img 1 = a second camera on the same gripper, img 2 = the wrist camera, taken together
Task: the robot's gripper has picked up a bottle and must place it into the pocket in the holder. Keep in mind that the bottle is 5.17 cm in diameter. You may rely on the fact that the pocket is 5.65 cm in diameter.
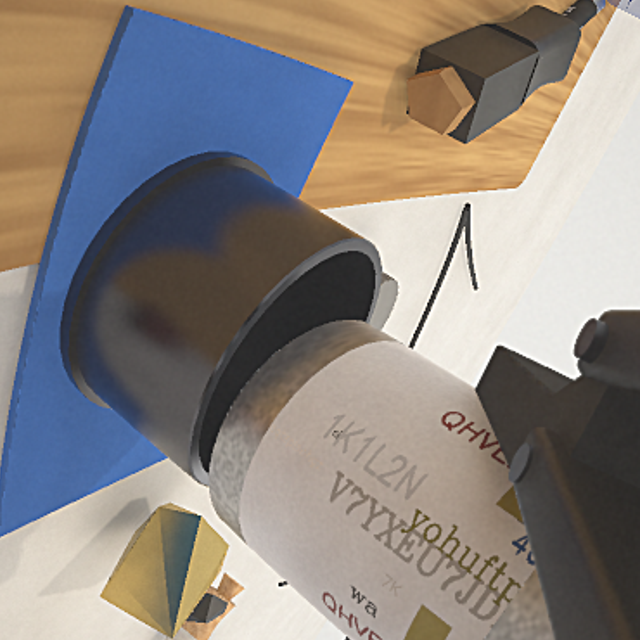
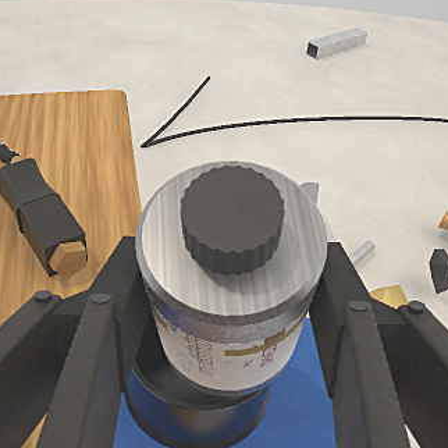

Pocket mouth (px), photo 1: (293, 369)
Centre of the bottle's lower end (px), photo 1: (302, 427)
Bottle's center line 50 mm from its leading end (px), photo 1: (491, 569)
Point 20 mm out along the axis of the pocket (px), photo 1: (369, 423)
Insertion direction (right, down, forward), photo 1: [-0.80, -0.56, 0.20]
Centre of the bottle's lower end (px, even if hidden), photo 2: (228, 333)
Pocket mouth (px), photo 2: (203, 342)
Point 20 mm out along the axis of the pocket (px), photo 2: (207, 312)
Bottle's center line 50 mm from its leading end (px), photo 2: (230, 276)
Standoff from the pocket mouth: 8.1 mm
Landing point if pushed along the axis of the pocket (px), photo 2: (226, 345)
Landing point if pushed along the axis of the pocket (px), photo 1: (273, 405)

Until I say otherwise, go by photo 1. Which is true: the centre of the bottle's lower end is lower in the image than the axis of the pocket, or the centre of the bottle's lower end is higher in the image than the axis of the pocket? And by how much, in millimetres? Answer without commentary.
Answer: Lower, 8.8 mm

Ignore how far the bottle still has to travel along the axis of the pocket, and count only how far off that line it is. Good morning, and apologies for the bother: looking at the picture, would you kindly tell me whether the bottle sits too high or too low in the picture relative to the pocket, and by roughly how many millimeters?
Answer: Too low, by 8.8 mm

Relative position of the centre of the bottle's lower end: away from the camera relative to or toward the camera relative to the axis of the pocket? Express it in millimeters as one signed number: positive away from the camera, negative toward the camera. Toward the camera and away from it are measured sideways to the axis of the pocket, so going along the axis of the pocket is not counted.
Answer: 3.2

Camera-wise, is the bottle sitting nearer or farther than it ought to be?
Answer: farther

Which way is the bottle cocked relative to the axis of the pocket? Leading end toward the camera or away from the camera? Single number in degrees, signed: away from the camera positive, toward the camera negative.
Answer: 16.0

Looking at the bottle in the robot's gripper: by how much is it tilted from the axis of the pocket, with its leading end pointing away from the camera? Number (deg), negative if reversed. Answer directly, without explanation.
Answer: 16.0
